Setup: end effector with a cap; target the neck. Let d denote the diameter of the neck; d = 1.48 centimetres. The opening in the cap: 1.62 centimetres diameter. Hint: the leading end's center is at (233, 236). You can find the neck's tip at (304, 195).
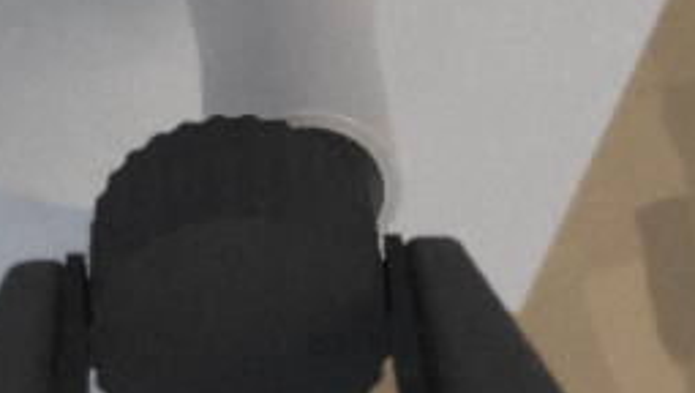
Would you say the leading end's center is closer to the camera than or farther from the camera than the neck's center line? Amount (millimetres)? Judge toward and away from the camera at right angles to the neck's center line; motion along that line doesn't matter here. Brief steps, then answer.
Leading end at (233, 236), neck at (304, 195)
Gap along the axis ≈ 4.6 mm
Pushed straight on, it lands at (231, 201)
Its miss has a component of 0.1 px farther from the camera
Scale that way ≈ 11.06 px/mm
Offset = 0.1 / 11.06 = 0.0 mm
Final answer: 0.0 mm
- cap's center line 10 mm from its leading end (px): (238, 317)
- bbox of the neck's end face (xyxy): [206, 112, 402, 274]
